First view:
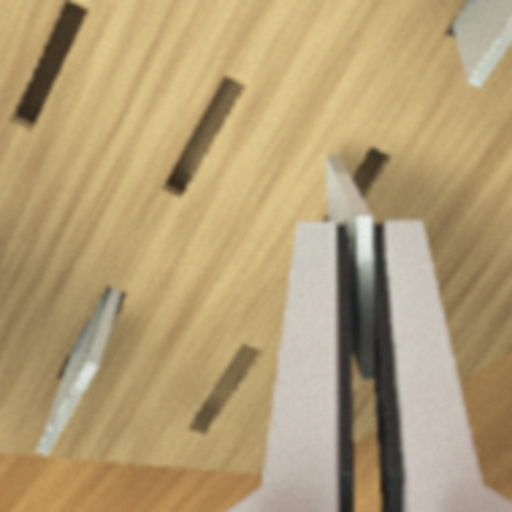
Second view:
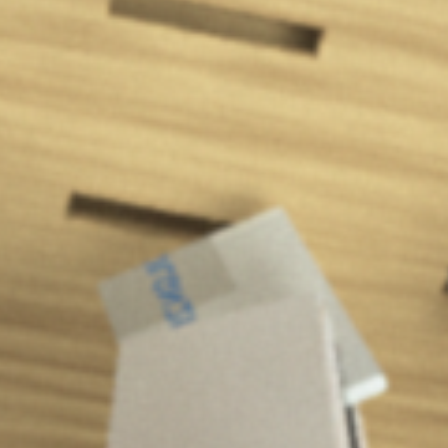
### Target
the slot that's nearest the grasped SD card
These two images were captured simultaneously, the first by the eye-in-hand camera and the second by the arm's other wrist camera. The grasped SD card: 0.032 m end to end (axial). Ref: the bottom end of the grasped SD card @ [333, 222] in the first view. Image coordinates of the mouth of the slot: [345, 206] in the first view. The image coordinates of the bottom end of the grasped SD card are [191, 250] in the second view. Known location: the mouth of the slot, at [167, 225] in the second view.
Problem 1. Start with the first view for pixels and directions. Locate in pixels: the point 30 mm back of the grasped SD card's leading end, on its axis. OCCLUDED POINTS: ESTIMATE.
[364, 294]
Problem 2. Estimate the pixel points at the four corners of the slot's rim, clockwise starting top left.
[371, 147], [391, 157], [321, 261], [302, 253]
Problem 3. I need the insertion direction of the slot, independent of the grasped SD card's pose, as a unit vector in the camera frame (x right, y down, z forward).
[0.00, -0.44, 0.90]
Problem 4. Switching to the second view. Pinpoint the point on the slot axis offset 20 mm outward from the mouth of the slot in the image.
[162, 313]
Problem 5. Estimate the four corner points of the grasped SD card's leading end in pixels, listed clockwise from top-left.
[96, 283], [280, 205], [284, 218], [101, 295]
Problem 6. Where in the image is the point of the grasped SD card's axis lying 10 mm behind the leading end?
[214, 299]
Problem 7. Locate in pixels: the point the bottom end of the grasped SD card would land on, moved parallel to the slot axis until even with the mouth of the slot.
[192, 203]
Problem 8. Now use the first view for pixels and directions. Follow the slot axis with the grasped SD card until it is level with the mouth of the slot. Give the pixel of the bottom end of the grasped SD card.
[334, 187]
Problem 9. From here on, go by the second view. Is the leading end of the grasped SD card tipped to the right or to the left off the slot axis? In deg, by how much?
Left, 17 deg
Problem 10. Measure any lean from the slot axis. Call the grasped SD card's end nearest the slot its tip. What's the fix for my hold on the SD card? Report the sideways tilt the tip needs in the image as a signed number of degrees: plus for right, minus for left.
17°
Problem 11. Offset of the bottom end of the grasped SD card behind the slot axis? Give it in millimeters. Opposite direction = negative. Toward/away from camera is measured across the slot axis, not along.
-3.3
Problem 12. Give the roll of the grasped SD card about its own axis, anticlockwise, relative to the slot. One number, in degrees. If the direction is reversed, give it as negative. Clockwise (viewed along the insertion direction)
30
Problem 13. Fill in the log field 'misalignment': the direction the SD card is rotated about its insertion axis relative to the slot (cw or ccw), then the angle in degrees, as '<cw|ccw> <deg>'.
ccw 30
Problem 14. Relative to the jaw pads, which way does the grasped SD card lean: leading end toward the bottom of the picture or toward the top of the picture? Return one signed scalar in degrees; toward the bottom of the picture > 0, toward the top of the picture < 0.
-8
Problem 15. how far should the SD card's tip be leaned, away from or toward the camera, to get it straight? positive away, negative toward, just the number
+3°
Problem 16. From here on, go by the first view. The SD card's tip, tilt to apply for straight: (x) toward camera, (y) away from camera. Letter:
x
